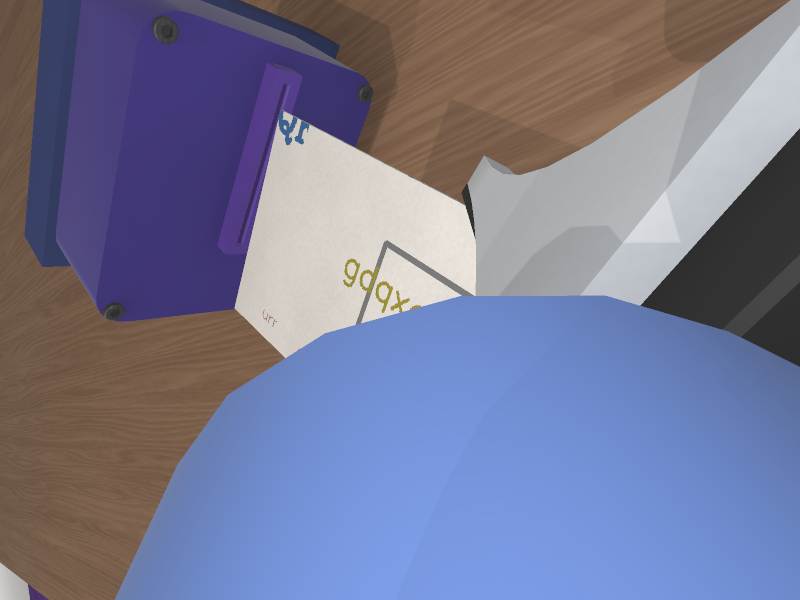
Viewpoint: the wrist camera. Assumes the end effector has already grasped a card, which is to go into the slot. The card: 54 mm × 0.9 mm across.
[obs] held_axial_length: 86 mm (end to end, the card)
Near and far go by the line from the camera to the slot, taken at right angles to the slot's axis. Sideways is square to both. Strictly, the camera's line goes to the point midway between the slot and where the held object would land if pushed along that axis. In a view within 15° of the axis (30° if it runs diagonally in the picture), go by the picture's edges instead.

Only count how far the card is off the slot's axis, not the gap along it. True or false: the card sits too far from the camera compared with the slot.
False

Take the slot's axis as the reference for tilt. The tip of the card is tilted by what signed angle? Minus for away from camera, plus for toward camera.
-3°

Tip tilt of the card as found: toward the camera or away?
As found, the tip is tilted 3° away from the camera.

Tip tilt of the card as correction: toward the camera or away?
As correction, the tip should be tilted 3° toward the camera.

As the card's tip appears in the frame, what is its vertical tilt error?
Tip tilted down

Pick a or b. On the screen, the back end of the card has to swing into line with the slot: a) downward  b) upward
a

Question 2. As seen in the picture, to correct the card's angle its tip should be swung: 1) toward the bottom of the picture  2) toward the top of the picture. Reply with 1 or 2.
2
